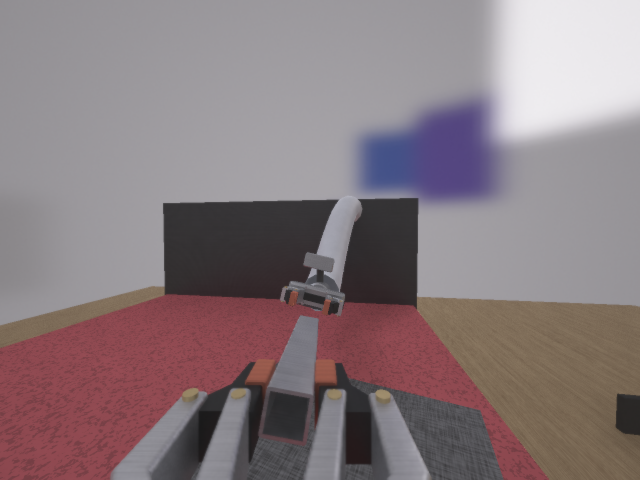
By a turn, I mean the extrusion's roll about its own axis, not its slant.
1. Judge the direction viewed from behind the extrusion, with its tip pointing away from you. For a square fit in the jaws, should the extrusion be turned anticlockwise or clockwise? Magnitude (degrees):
10° anticlockwise

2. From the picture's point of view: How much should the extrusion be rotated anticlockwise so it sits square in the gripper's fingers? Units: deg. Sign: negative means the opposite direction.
10

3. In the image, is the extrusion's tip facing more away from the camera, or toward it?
Away

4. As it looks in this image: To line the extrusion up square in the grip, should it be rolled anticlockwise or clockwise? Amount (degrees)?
10° anticlockwise
